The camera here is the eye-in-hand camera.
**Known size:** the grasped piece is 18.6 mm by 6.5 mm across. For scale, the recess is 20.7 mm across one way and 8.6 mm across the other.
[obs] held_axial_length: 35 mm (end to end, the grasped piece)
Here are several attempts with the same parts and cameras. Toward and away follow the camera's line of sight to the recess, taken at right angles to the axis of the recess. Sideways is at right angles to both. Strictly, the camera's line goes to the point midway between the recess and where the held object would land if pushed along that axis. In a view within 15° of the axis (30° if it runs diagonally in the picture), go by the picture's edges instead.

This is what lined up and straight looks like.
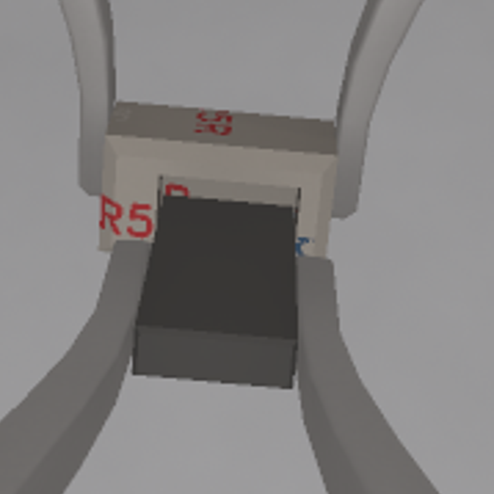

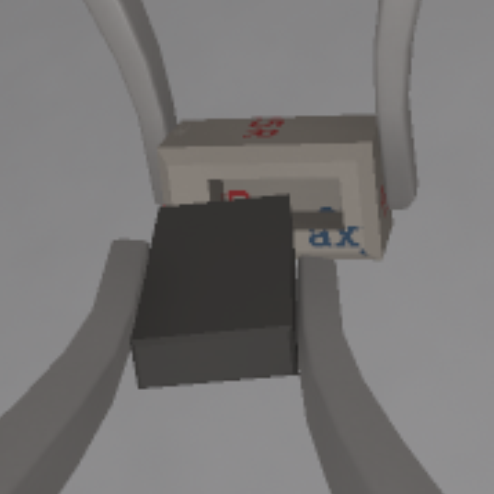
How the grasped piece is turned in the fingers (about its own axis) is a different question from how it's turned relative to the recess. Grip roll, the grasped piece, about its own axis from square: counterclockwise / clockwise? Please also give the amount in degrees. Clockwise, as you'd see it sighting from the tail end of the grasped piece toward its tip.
counterclockwise, 12°
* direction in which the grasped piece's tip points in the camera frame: [0.03, -0.29, 0.96]
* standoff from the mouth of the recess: 12.7 mm

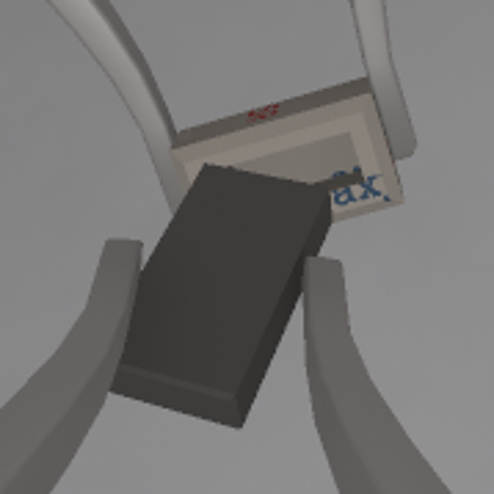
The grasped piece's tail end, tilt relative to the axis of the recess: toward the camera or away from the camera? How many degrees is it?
away, 32°
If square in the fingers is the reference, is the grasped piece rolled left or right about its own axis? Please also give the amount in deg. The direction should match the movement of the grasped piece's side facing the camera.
left, 11°
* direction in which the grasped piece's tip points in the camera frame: [0.37, -0.59, 0.72]
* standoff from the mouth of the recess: 22.0 mm

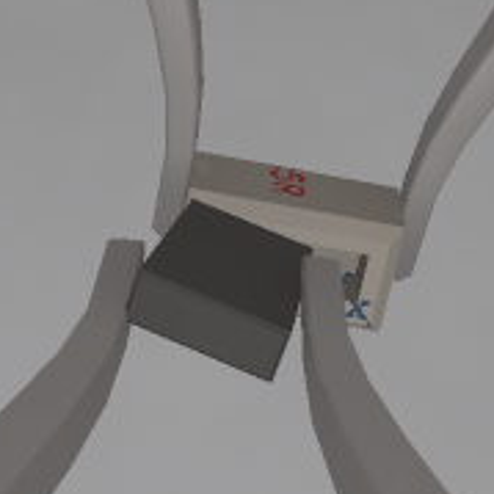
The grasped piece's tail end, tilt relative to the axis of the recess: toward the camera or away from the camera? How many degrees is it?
toward, 13°
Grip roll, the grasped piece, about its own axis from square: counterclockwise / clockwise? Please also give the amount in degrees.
clockwise, 16°
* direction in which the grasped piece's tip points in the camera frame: [0.14, -0.08, 0.99]
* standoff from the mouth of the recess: 10.9 mm

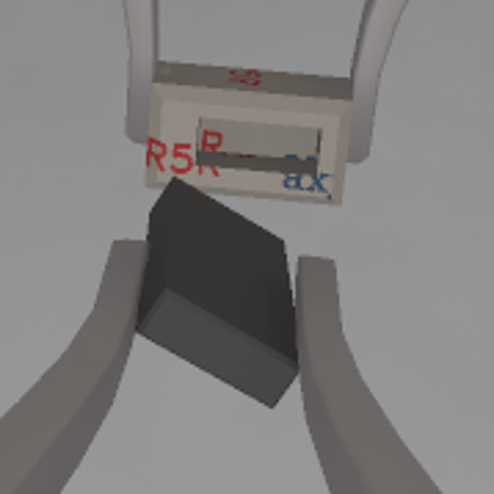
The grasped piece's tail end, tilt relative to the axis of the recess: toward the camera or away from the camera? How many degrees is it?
0°
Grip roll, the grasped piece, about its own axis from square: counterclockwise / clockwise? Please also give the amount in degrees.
clockwise, 28°
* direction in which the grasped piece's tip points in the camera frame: [-0.02, -0.24, 0.97]
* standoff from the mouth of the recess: 30.1 mm

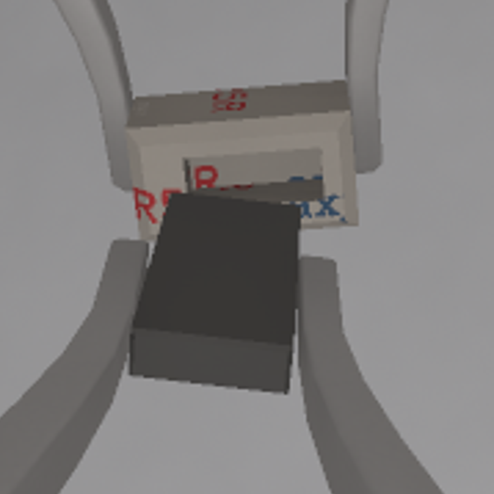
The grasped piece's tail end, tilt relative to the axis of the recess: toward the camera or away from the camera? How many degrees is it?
away, 2°
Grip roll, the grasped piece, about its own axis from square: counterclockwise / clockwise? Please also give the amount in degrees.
0°
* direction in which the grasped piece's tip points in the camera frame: [0.08, -0.32, 0.95]
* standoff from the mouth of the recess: 9.7 mm

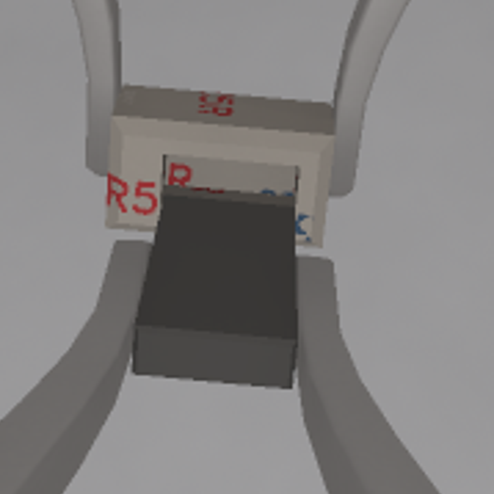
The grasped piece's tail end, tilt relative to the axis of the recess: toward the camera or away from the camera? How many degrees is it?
0°
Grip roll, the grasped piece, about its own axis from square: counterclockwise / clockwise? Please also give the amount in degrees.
0°
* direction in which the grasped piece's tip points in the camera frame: [0.04, -0.29, 0.96]
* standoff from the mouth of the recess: 10.9 mm

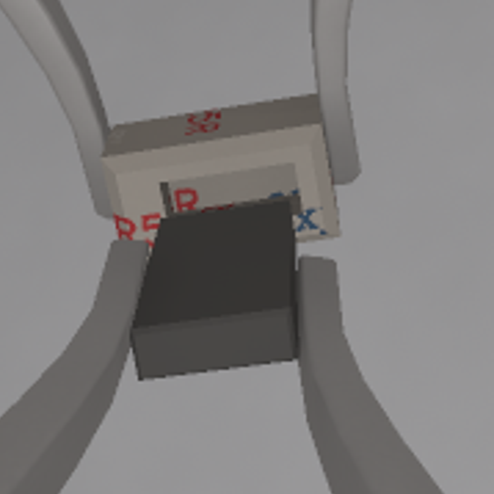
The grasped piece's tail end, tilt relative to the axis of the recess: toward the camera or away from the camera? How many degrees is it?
toward, 4°
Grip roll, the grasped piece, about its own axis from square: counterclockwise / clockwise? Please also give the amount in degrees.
counterclockwise, 14°
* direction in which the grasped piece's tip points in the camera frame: [0.04, -0.20, 0.98]
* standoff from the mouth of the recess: 10.1 mm
